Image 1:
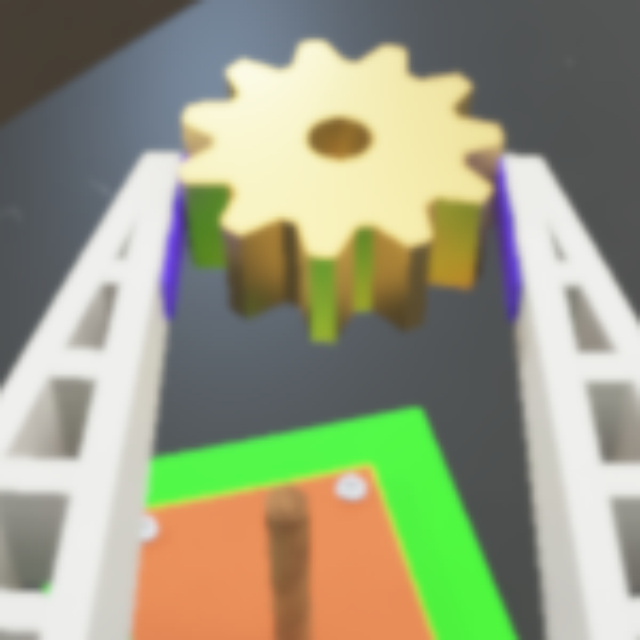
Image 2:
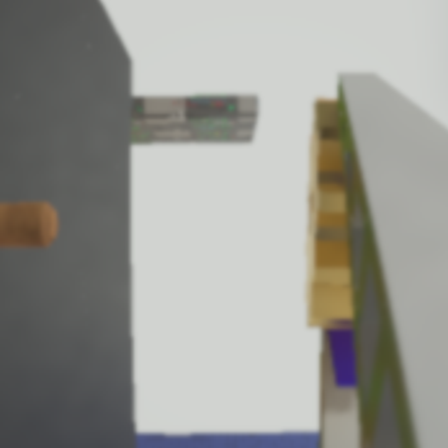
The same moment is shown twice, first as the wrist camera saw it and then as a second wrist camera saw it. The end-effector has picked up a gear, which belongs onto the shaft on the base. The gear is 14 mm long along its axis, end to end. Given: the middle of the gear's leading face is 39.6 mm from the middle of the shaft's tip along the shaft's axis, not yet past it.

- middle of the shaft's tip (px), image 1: (286, 498)
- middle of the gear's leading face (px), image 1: (339, 224)
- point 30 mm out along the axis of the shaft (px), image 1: (280, 353)
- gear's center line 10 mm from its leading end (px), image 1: (339, 165)
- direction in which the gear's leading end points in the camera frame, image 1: [0.00, 0.72, 0.70]
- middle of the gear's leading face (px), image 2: (311, 212)
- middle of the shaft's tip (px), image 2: (54, 224)
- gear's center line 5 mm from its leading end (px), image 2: (340, 213)
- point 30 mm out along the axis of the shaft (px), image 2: (256, 222)
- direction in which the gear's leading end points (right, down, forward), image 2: [-1.00, -0.03, 0.02]
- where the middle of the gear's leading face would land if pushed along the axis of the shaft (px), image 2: (75, 215)
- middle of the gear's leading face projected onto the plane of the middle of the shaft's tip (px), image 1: (338, 427)
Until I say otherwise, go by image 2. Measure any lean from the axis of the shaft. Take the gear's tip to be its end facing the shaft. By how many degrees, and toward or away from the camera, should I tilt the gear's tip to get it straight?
4 degrees, toward the camera.
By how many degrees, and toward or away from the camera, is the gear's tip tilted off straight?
4 degrees, away from the camera.
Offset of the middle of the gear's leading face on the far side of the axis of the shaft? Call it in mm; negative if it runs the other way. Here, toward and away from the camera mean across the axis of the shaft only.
15
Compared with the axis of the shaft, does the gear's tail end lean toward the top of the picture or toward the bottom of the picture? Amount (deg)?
down, 2 degrees
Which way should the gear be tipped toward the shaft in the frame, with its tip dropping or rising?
dropping
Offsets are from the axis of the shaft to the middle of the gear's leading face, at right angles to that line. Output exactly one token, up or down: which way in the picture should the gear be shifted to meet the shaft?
down
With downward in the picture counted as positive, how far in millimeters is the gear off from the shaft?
-1 mm
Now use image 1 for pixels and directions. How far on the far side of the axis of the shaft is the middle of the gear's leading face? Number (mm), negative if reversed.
13
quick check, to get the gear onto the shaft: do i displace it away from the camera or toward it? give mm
toward the camera, 13 mm
